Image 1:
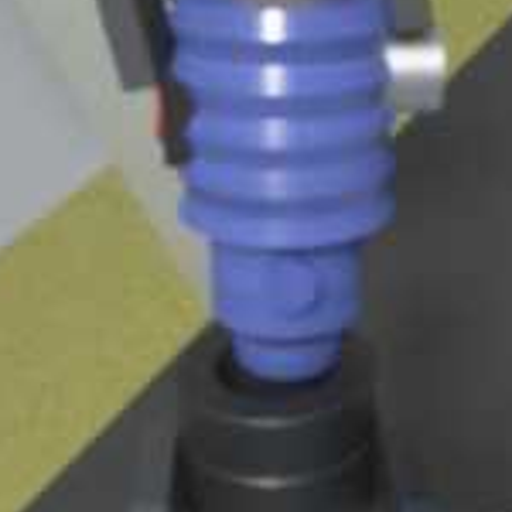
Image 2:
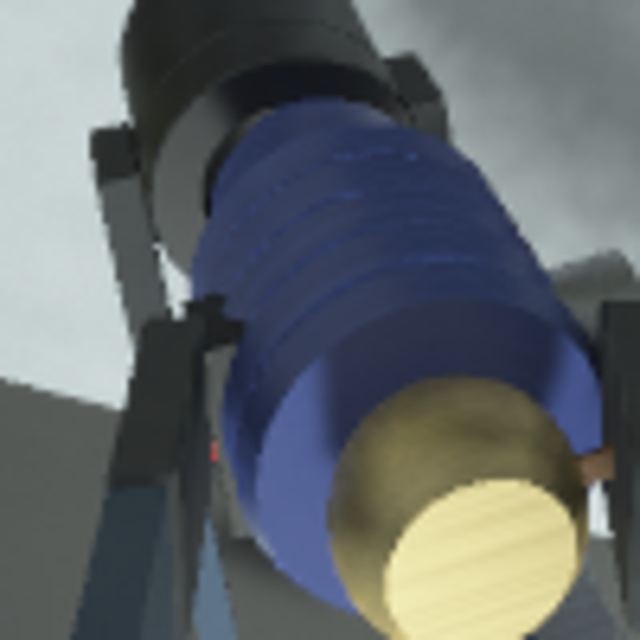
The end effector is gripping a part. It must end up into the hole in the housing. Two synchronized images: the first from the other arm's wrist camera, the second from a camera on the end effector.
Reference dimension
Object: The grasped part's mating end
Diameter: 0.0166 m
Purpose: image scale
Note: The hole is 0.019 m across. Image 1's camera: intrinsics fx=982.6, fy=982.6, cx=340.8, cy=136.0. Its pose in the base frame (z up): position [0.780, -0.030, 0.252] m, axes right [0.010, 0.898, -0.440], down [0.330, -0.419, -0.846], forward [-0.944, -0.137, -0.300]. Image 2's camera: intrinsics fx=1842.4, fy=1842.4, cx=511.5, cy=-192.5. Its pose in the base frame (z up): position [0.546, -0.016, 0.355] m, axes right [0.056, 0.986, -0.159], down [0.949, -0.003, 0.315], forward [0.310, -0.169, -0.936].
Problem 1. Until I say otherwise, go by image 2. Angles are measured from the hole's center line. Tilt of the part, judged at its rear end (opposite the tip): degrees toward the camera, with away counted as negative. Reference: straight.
2°
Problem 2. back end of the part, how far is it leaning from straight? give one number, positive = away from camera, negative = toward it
-2°
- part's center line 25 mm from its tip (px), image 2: x=353, y=276
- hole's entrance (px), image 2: x=289, y=184
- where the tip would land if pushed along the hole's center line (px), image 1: x=288, y=354
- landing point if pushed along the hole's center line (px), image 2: x=304, y=164
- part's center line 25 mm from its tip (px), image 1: x=286, y=203
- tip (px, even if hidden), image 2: x=305, y=166
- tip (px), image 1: x=288, y=352
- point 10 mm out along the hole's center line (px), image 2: x=305, y=228
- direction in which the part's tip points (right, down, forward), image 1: [0.00, 0.95, 0.30]
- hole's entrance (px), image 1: x=275, y=362
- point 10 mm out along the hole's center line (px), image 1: x=273, y=304
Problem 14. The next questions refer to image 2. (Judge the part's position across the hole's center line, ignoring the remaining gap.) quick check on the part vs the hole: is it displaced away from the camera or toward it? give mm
toward the camera, 1.6 mm
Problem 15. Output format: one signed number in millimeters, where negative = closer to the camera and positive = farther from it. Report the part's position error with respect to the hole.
-1.6
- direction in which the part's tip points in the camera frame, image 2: [-0.29, -0.25, 0.92]
